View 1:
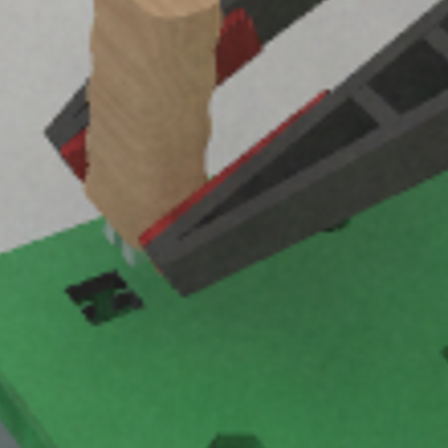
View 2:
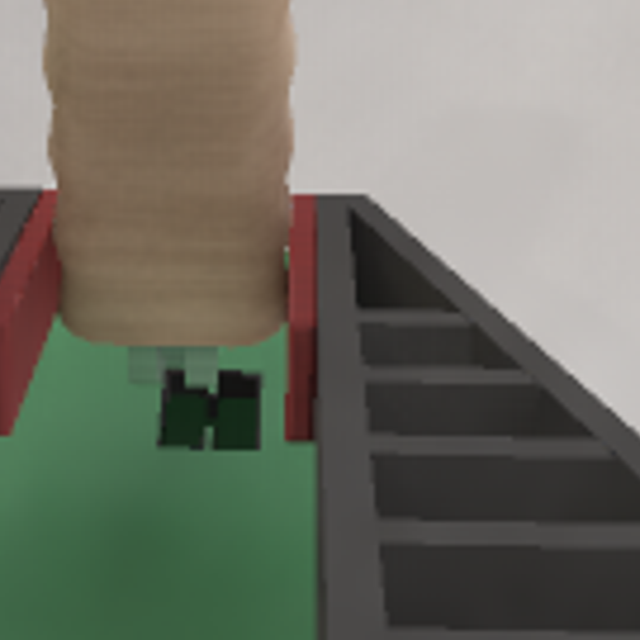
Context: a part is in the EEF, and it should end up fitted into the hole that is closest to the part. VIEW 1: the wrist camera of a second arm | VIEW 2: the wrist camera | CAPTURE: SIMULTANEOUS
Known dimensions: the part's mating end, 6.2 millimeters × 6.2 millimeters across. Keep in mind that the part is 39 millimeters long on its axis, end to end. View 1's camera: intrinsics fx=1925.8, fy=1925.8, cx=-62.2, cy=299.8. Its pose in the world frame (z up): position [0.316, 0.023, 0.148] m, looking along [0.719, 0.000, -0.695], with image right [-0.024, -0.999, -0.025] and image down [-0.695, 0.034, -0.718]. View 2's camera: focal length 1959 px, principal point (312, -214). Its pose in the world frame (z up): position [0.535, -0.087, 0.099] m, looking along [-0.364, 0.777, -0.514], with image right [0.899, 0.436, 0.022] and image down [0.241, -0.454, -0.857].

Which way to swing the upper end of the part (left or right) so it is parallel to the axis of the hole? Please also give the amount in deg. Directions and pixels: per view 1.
0°
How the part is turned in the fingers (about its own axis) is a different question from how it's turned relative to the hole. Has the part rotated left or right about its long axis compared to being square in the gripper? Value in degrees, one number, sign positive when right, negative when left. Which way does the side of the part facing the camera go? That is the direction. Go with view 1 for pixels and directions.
0
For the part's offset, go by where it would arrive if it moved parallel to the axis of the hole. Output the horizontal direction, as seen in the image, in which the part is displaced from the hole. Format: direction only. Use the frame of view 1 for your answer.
right
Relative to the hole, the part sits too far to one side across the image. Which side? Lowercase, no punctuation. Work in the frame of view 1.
right
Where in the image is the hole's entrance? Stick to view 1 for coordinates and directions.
(104, 297)
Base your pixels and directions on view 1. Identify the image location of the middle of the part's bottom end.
(139, 246)
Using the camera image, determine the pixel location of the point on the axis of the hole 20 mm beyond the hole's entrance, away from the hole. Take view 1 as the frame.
(110, 173)
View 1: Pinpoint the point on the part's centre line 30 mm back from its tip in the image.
(153, 43)
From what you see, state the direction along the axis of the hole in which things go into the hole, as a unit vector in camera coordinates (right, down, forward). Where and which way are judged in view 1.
[0.02, 0.72, 0.70]
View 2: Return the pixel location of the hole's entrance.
(210, 409)
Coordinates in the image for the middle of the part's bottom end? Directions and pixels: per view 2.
(176, 357)
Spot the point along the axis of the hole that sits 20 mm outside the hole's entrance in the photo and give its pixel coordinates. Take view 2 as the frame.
(209, 211)
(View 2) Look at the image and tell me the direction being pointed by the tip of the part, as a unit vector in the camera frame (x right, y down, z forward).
[-0.02, 0.86, 0.51]
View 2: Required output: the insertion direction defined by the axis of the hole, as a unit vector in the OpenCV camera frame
[-0.02, 0.86, 0.51]
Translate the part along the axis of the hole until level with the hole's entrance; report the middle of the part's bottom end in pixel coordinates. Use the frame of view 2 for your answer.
(177, 442)
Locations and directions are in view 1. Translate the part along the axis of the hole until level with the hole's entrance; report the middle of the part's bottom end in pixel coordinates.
(136, 300)
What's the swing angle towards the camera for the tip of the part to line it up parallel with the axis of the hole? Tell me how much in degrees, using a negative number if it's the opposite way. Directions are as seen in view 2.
0
